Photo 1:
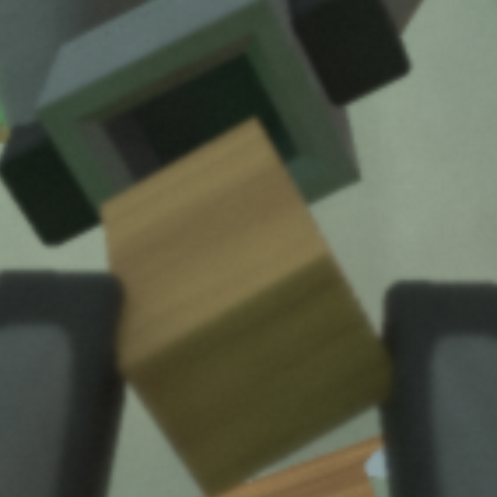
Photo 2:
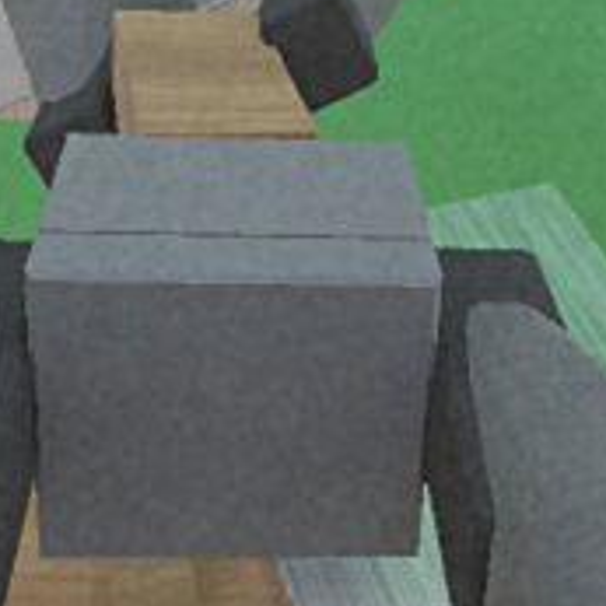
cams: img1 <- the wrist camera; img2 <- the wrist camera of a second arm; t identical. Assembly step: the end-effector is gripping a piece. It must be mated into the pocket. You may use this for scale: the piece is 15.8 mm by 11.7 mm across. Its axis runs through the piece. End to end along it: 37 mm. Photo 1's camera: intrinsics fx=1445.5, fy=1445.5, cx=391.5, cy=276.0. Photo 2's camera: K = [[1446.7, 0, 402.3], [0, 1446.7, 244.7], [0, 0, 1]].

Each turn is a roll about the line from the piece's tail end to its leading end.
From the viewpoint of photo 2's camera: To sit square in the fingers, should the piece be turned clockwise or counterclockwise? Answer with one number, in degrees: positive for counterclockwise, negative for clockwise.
31
